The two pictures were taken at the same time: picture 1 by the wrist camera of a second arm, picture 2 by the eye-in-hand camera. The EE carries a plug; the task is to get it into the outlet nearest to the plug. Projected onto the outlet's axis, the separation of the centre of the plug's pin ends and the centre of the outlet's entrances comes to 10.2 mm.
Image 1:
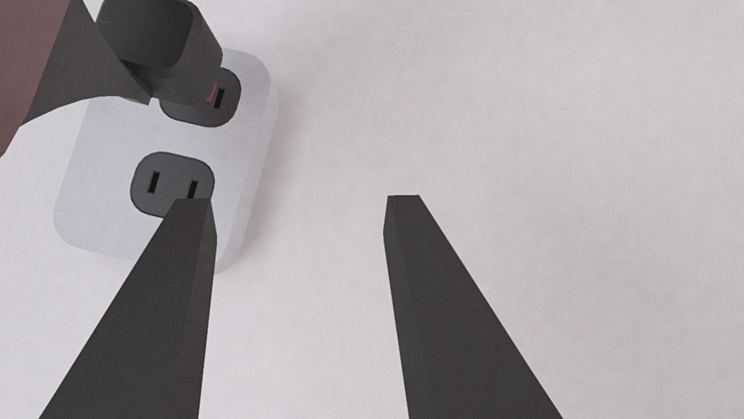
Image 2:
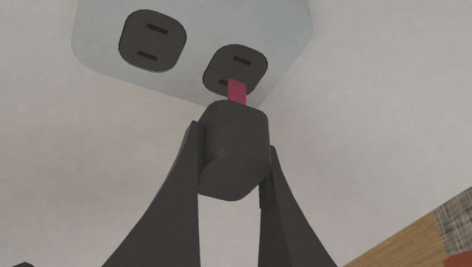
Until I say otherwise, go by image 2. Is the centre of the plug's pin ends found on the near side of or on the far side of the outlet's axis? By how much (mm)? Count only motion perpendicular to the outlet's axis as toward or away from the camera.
Far side, 1 mm

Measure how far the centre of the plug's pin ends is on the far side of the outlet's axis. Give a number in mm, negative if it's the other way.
+1

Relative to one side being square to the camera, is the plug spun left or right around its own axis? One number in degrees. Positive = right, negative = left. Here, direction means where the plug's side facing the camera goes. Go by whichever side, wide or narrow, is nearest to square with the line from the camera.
+25.7

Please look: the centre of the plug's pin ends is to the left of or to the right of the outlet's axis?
Left

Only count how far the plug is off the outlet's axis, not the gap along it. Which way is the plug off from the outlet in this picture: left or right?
left
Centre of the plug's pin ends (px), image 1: (192, 87)
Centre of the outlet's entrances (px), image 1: (200, 93)
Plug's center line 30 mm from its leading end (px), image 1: (155, 42)
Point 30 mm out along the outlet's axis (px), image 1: (166, 53)
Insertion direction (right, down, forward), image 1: [-0.01, 0.16, 0.99]
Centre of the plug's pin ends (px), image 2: (228, 93)
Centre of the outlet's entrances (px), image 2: (234, 73)
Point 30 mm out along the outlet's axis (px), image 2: (234, 134)
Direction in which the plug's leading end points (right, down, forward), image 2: [-0.01, -0.78, 0.62]
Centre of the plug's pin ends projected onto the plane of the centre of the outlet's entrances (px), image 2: (229, 74)
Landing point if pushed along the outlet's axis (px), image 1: (202, 99)
